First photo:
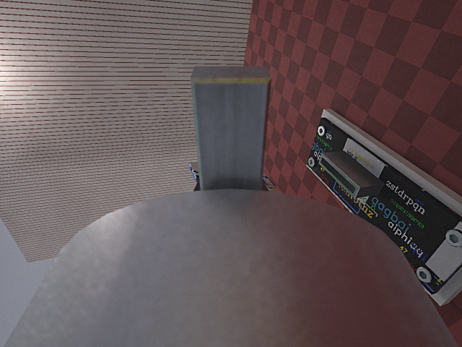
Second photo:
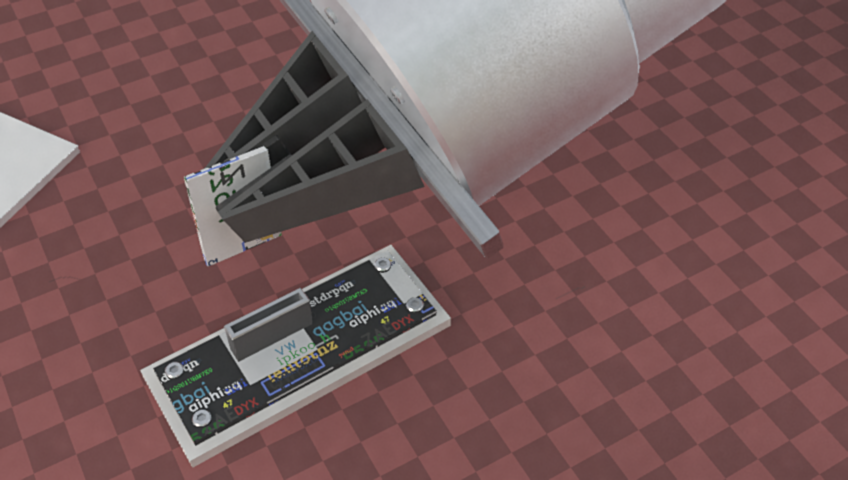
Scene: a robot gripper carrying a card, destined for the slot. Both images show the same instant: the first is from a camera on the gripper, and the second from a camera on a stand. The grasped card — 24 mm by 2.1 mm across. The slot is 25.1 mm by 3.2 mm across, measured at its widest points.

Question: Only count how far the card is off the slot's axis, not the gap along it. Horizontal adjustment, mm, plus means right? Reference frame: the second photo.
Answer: 2.7 mm

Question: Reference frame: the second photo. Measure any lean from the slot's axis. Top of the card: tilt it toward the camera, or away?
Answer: Toward
